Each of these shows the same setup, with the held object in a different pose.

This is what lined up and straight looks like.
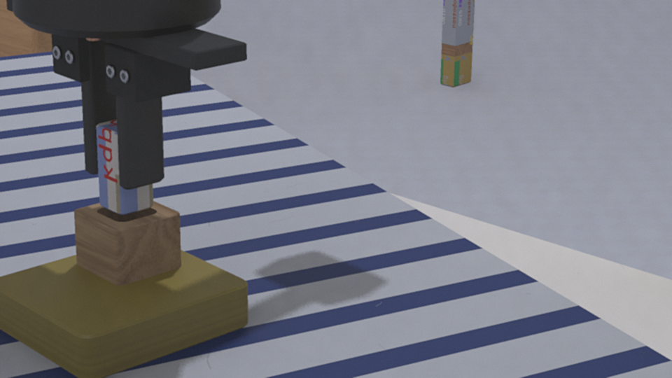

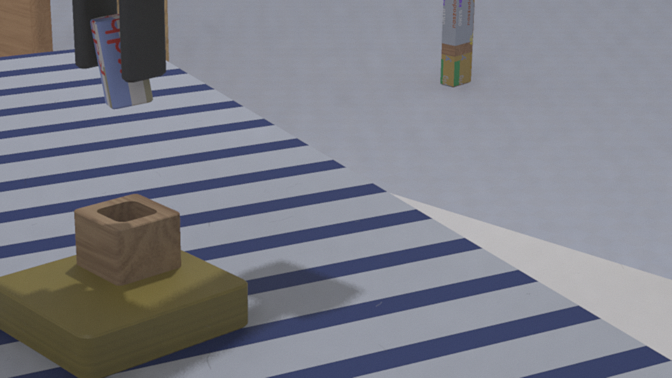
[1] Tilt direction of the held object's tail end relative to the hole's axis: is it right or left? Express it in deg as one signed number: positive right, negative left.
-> -8
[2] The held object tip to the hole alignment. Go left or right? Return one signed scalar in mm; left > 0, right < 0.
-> +2.4
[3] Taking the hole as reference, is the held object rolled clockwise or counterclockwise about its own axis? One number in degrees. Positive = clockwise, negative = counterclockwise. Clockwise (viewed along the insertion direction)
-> +24
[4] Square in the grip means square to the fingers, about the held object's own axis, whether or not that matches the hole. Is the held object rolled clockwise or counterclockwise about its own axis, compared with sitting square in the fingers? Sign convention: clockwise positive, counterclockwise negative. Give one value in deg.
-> +28

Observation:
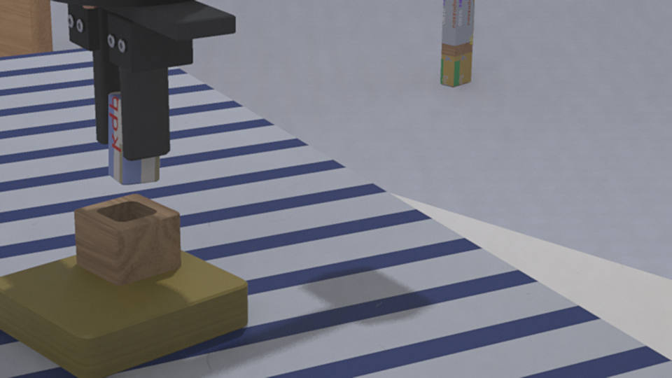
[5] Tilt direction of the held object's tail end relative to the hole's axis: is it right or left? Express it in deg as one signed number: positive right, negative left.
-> +2
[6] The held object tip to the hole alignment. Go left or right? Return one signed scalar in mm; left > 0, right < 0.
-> +2.9
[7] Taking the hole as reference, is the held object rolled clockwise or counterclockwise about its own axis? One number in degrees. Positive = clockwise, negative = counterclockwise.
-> +13
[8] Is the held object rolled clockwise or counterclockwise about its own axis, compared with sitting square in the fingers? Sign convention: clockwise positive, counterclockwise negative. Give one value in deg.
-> +3

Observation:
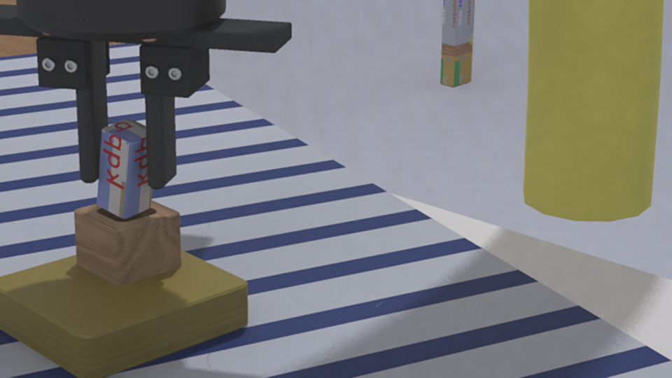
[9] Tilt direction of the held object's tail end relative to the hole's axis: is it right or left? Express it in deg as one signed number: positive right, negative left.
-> +6
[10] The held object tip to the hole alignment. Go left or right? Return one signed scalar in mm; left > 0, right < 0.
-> -1.0
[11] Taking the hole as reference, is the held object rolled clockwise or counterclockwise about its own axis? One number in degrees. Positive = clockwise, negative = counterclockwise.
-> -11
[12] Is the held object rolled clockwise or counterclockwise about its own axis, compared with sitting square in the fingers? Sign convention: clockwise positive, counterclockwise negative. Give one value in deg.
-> +24

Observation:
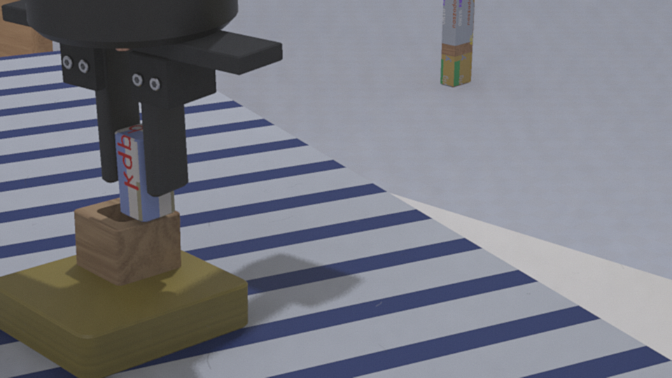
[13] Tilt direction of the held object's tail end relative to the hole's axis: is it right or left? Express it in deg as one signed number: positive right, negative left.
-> -2
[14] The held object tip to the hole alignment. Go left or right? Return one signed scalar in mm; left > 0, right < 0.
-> +7.4
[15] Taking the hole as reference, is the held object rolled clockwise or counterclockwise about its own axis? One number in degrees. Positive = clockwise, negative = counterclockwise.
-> -1
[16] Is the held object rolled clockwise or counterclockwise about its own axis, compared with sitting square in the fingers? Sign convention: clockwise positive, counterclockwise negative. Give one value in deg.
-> +8
